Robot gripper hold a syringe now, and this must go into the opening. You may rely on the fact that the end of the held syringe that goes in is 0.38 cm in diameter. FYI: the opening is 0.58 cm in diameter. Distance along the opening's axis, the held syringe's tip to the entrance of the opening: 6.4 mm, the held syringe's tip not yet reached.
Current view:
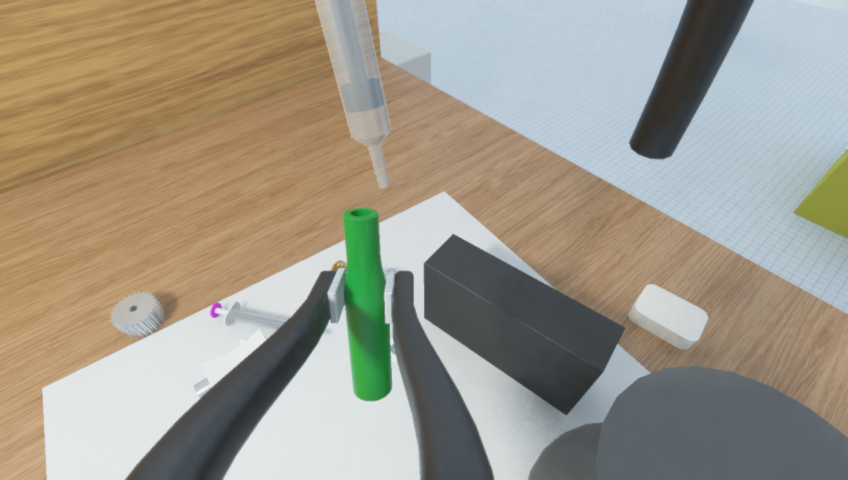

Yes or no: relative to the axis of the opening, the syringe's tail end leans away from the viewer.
no
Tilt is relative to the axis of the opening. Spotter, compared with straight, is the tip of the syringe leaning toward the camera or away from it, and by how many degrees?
Away from the camera, 5°
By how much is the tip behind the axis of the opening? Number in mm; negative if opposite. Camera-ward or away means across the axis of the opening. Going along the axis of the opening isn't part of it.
3.5
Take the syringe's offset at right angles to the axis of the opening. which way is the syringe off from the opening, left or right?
right
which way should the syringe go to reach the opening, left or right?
left
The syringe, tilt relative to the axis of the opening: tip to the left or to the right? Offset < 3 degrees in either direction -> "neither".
right
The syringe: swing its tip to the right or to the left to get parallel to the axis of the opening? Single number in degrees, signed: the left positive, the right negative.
11
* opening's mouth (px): x=360, y=212
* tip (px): x=384, y=186
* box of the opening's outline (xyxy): [350, 209, 371, 216]
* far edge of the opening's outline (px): x=360, y=209
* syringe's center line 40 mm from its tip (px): x=345, y=25
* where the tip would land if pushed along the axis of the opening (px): x=385, y=207
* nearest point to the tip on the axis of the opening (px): x=359, y=190
